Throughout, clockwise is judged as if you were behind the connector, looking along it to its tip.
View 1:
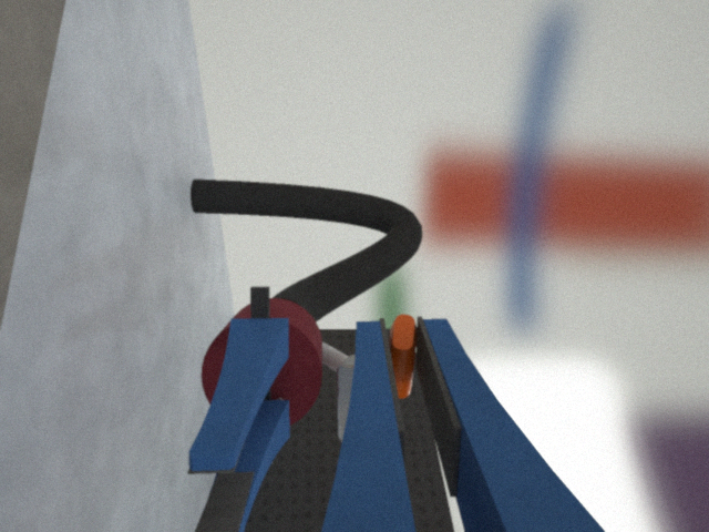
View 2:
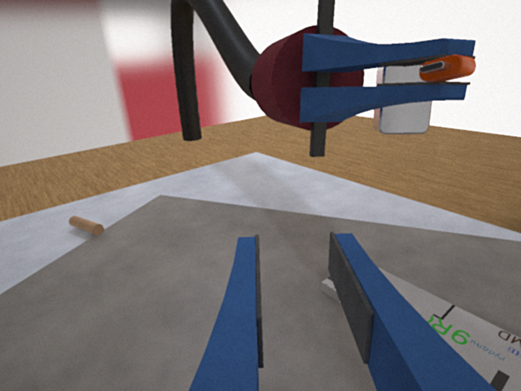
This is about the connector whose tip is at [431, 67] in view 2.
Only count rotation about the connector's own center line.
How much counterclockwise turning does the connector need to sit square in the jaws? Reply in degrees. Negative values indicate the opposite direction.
12

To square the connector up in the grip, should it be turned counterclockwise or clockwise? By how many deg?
Counterclockwise, 12°
